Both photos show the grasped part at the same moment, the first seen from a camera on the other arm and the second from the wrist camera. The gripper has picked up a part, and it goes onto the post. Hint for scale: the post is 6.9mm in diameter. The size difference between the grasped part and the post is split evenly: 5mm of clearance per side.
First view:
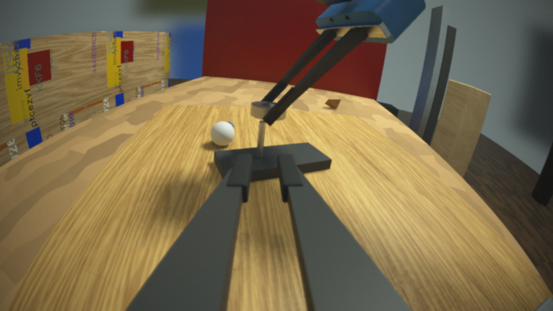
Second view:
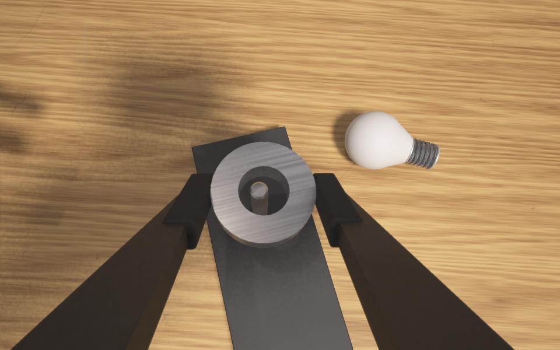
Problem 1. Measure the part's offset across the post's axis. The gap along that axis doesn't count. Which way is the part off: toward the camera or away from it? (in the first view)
Away from the camera, 2 mm.
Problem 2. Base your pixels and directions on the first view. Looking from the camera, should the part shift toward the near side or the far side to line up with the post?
Near side
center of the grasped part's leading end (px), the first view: [267, 115]
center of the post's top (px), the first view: [262, 121]
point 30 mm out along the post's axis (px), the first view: [265, 90]
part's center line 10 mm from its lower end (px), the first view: [269, 105]
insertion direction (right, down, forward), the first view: [-0.11, 0.90, 0.43]
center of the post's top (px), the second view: [259, 189]
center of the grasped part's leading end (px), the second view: [263, 198]
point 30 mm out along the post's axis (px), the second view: [257, 159]
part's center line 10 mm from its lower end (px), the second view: [263, 190]
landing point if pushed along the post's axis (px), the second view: [263, 202]
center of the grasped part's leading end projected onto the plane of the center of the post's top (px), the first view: [267, 120]
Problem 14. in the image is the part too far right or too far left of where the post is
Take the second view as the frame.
too far right
